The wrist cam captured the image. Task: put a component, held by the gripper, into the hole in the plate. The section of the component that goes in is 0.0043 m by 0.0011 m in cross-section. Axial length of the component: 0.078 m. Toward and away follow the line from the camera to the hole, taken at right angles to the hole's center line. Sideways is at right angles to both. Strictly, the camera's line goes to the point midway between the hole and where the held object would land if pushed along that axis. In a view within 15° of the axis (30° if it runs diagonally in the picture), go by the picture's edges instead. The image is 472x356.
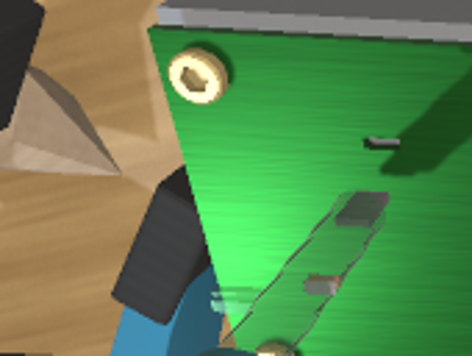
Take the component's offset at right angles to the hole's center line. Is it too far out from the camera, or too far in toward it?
Too far out from the camera, 5.1 mm.
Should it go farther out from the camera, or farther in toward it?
Farther in toward the camera, 5.1 mm.
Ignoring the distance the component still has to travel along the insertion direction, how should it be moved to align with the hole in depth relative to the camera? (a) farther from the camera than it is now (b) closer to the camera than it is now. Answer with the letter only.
b
